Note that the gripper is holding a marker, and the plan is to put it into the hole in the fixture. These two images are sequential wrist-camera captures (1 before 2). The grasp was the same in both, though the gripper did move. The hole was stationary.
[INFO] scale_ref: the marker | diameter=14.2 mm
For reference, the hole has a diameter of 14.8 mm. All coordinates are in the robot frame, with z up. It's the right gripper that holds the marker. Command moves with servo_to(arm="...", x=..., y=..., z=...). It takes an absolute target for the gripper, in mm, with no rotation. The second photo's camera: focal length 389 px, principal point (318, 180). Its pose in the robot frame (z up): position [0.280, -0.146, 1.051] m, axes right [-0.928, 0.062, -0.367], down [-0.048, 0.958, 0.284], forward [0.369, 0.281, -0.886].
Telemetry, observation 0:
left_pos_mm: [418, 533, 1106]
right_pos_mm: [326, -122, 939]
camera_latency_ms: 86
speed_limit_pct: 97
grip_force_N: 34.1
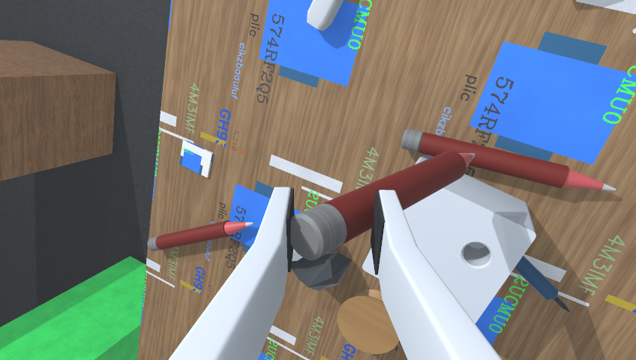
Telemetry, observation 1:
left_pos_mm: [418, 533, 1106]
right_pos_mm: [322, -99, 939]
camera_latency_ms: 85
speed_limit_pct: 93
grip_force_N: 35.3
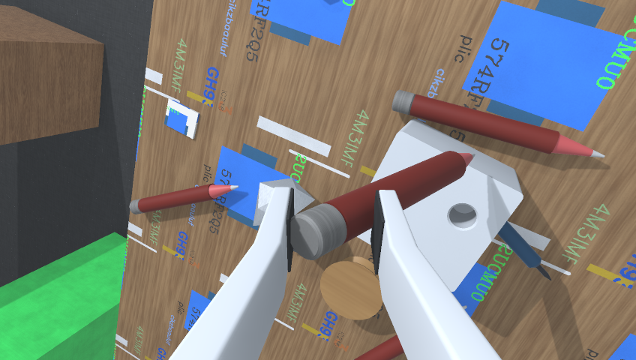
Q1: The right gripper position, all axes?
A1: [322, -99, 939]

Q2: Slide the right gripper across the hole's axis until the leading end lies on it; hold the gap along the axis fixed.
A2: servo_to(arm="right", x=326, y=-60, z=939)
